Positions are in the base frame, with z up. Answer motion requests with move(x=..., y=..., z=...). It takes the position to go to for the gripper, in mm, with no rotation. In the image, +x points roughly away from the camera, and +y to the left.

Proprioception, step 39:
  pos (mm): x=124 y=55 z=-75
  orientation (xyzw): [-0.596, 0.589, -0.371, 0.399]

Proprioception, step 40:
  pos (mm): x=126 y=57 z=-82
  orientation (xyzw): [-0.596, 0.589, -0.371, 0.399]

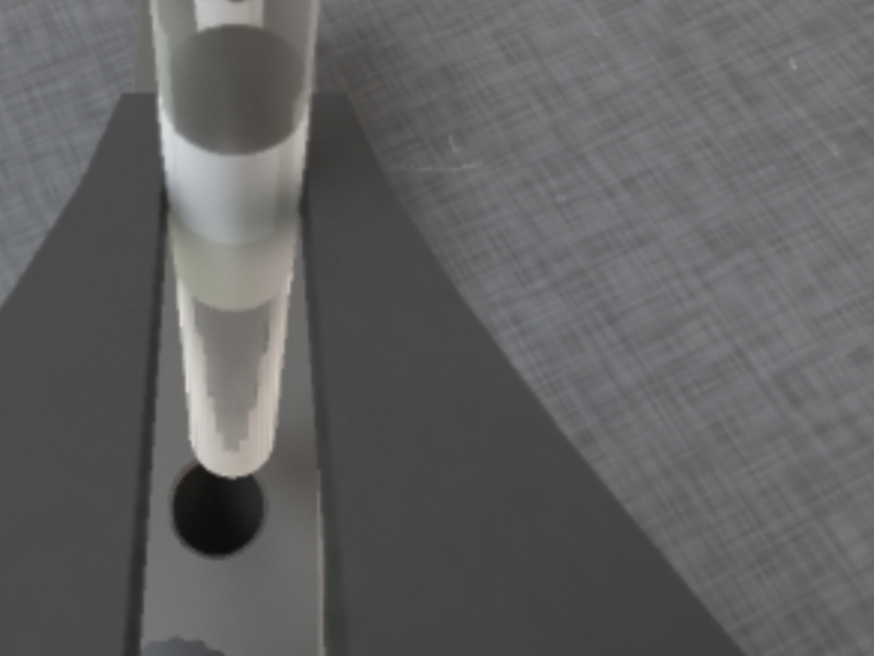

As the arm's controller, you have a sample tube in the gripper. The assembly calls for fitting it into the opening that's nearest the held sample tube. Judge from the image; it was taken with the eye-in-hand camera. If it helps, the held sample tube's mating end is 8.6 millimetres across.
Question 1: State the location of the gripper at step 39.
x=124 y=55 z=-75
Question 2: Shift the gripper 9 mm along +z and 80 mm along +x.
move(x=206, y=57, z=-73)
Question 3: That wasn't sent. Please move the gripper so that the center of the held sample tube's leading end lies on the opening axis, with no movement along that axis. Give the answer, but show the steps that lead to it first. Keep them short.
Now at x=126 y=57 z=-82
Move by x=-2 y=2 z=0
x: 126 - 2 = 124
y: 57 + 2 = 59
z: -82 + 0 = -82
=> move(x=124, y=59, z=-82)
